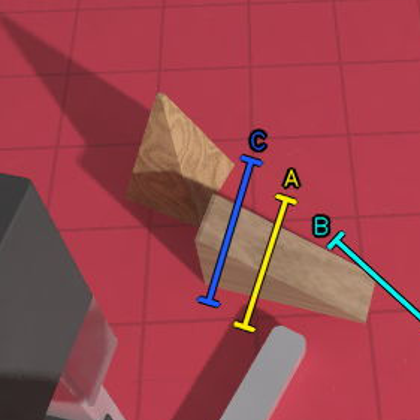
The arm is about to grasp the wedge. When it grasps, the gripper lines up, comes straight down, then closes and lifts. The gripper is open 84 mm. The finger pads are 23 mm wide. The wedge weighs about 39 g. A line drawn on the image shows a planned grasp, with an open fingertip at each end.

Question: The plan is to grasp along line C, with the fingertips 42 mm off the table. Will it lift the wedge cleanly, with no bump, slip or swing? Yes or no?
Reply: Yes
